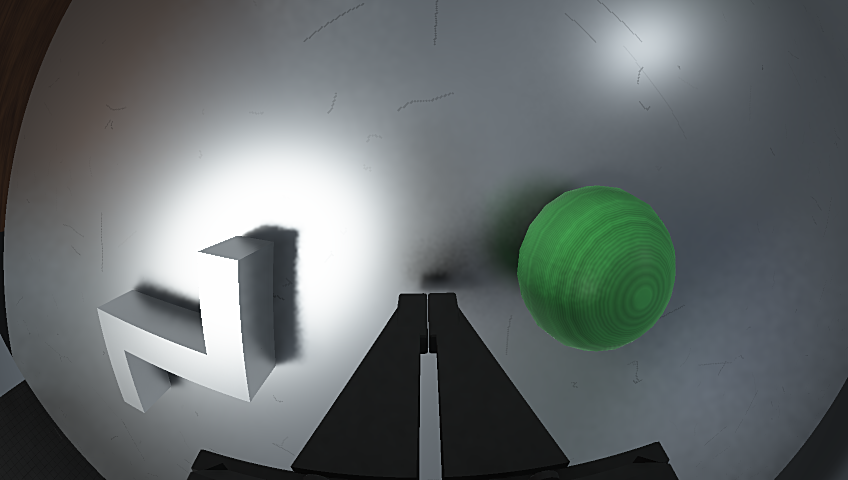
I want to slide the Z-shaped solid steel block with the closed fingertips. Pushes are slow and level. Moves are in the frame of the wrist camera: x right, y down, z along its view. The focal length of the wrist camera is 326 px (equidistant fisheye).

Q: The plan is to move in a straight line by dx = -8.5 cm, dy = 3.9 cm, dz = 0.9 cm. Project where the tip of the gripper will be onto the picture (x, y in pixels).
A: (237, 374)

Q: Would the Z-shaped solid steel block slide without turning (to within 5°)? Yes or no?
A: No

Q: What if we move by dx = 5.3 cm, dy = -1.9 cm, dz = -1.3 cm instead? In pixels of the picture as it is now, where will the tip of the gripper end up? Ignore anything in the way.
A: (588, 247)

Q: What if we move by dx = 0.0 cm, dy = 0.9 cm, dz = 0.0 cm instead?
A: (427, 325)

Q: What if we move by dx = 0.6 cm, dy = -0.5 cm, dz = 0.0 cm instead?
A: (445, 286)
